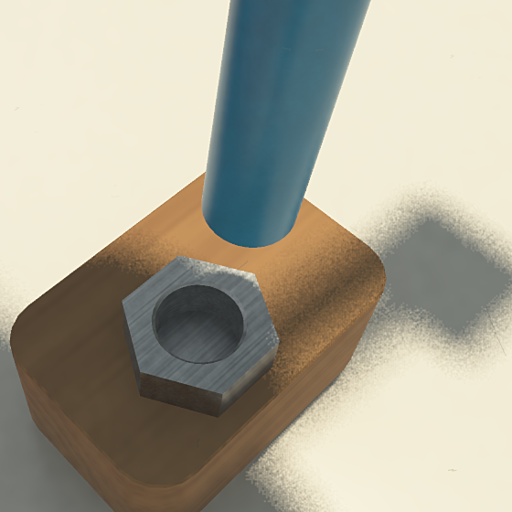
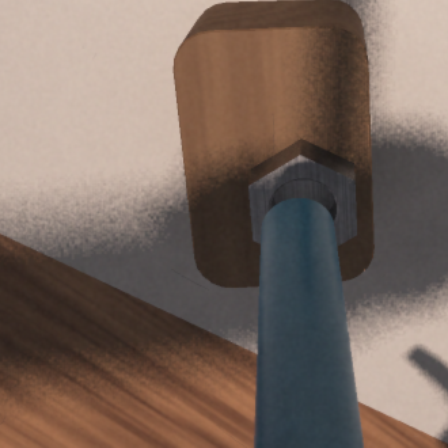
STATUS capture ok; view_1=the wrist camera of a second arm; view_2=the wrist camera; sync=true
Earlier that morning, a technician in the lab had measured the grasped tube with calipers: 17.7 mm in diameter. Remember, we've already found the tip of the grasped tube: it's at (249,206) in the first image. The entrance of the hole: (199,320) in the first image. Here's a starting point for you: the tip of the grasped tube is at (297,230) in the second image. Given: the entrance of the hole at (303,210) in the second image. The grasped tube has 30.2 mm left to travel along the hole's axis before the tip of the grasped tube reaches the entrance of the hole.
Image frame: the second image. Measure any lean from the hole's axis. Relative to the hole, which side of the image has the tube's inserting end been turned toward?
Left

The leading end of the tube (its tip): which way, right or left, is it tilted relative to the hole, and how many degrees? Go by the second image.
Left, 4°

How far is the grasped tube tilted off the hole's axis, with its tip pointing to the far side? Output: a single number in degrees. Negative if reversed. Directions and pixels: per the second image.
-2

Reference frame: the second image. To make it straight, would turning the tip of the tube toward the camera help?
No

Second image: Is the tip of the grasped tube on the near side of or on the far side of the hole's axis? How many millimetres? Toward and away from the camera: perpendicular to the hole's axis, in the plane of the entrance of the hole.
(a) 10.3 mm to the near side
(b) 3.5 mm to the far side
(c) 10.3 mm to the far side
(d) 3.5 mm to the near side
a

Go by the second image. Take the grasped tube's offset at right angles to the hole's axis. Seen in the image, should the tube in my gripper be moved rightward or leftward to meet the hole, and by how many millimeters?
Rightward, 1.1 mm

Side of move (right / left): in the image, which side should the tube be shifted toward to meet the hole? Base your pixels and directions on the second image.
Right
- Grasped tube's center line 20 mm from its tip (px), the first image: (265,137)
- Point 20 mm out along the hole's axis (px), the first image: (205,268)
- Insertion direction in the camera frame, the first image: [0.00, 0.55, 0.83]
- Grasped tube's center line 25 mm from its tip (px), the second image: (301,290)
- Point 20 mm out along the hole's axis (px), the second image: (301,246)
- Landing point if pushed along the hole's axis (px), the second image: (302,177)
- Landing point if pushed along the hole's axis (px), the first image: (233,292)

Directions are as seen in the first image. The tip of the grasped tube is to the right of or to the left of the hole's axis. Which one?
Right

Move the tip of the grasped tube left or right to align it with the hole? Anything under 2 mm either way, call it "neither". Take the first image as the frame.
Left
